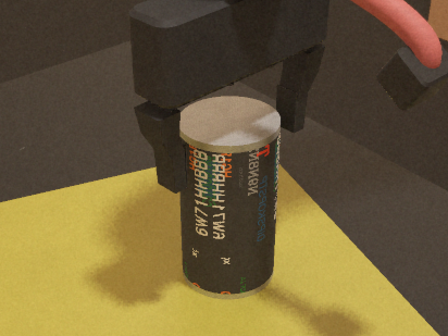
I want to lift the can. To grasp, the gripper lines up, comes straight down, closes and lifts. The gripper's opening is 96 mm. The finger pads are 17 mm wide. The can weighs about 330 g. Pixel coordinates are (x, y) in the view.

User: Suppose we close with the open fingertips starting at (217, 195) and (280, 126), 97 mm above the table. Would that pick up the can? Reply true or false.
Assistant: true
